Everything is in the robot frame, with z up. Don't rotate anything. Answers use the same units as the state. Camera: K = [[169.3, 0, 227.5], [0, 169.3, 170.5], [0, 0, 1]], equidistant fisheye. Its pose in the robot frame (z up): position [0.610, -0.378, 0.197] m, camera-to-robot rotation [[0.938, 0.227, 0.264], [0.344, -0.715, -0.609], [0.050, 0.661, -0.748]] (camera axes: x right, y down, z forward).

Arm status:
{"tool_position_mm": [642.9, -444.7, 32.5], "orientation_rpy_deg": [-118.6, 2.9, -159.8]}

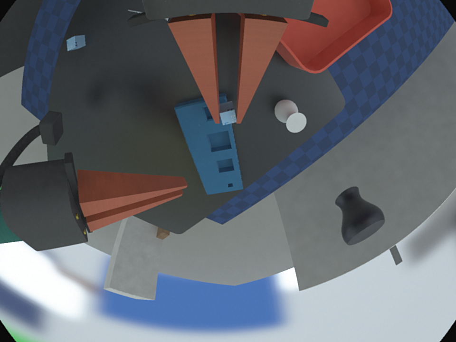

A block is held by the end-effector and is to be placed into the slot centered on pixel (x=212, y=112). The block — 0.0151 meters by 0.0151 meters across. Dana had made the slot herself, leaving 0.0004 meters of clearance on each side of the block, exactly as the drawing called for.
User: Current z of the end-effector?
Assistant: 32.5

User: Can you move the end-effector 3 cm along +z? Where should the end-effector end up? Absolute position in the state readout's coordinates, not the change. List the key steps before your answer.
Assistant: Now at [642.9, -444.7, 32.5]
Move by [0.0, 0.0, 30.0]
x: 642.9 + 0.0 = 642.9
y: -444.7 + 0.0 = -444.7
z: 32.5 + 30.0 = 62.5
Answer: [642.9, -444.7, 62.5]

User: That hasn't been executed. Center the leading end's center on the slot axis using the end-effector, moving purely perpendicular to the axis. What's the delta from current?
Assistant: [-13.0, -11.7, 0.0]
